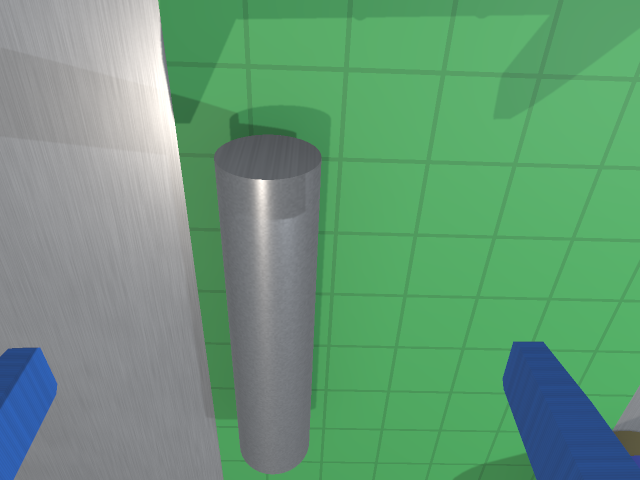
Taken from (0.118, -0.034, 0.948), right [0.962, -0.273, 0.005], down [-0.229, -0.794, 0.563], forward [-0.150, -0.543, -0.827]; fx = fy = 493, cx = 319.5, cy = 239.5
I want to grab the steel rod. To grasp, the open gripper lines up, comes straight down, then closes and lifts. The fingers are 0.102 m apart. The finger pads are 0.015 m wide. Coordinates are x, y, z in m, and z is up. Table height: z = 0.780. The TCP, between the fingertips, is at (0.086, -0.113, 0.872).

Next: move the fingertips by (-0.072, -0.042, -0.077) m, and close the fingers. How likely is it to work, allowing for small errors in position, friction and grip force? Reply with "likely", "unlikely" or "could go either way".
unlikely
